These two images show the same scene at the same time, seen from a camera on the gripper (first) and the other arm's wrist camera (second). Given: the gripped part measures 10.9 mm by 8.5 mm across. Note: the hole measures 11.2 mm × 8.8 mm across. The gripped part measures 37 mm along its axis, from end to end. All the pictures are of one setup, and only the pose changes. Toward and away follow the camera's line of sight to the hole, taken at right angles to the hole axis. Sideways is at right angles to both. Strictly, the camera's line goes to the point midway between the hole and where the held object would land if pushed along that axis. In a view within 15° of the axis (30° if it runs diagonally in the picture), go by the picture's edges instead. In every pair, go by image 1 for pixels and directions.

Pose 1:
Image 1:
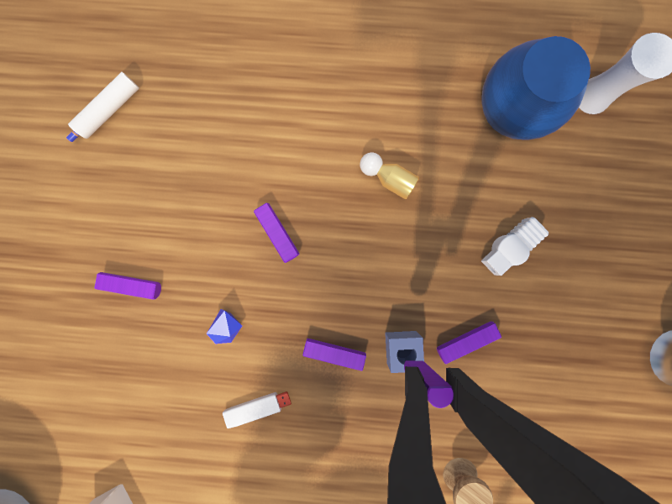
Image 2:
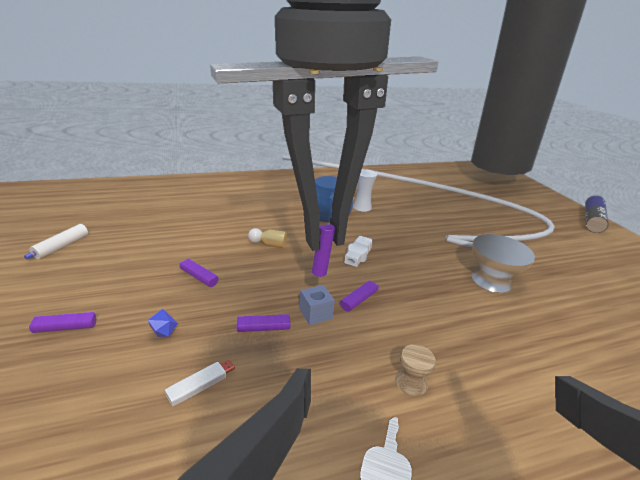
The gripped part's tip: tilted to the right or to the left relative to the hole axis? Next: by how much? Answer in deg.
left, 5°

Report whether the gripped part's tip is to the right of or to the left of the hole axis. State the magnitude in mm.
0 mm

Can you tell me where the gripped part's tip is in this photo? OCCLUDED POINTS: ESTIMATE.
[414, 366]

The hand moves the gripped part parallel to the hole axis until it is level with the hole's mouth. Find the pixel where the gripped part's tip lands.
[406, 355]

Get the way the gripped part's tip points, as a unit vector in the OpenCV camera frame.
[-0.06, 0.03, 1.00]

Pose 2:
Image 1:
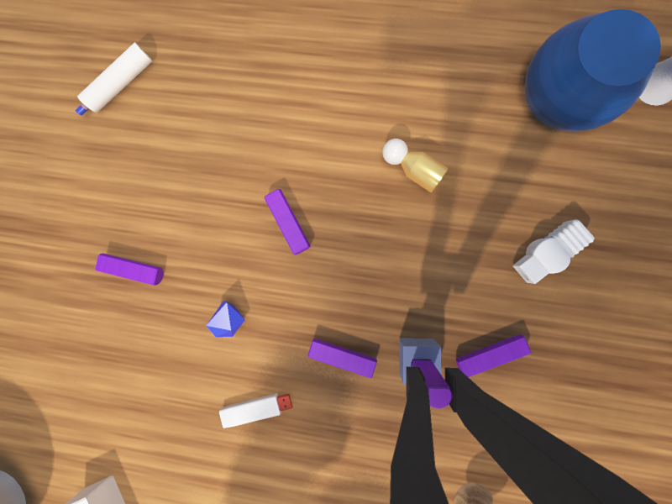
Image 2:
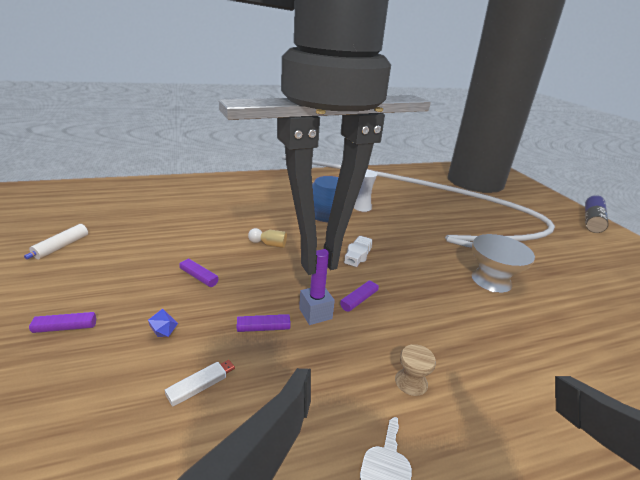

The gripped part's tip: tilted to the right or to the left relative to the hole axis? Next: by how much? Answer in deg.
0°

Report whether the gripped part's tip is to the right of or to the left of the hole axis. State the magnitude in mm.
0 mm

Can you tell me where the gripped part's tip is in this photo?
[422, 366]

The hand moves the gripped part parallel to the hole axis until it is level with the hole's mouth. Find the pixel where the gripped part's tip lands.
[422, 365]

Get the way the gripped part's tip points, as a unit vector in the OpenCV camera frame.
[0.08, 0.02, 1.00]
